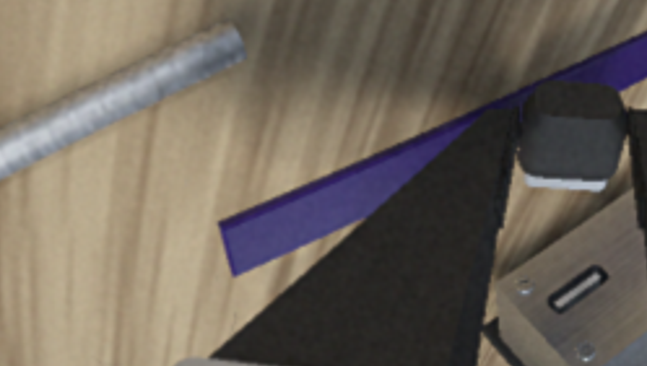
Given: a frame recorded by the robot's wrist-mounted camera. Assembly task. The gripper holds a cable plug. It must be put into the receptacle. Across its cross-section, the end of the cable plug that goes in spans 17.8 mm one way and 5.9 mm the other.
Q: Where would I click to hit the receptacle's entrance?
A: (578, 288)
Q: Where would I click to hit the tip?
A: (564, 177)
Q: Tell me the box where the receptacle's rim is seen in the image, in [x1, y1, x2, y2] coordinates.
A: [543, 261, 612, 316]
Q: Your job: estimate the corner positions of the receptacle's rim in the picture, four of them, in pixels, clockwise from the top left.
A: (543, 299), (596, 261), (612, 277), (558, 316)
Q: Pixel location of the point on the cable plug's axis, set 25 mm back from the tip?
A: (576, 110)
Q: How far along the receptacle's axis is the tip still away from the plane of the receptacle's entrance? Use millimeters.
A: 48 mm
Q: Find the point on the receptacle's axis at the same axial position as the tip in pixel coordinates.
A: (586, 188)
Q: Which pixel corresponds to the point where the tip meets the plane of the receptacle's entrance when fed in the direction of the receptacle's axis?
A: (560, 278)
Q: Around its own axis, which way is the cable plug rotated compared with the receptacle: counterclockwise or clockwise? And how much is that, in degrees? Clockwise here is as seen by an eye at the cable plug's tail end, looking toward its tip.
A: Clockwise, 41 degrees
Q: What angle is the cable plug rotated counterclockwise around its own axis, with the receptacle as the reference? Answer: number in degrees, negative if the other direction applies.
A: -41
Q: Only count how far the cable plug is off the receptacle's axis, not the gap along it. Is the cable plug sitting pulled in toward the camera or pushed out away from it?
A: Pushed out away from the camera, 3 mm.
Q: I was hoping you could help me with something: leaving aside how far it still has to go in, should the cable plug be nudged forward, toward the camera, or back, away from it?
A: forward
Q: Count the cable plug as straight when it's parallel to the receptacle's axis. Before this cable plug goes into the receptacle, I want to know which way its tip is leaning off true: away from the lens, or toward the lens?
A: Away from the lens
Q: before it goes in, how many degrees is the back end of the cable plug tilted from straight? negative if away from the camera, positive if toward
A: +3°
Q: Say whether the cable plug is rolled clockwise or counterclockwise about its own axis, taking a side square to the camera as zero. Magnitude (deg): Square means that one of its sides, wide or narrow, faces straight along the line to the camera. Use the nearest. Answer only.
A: Counterclockwise, 8 degrees
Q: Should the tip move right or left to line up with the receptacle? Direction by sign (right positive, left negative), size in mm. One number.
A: 5
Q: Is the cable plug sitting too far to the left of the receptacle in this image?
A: Yes
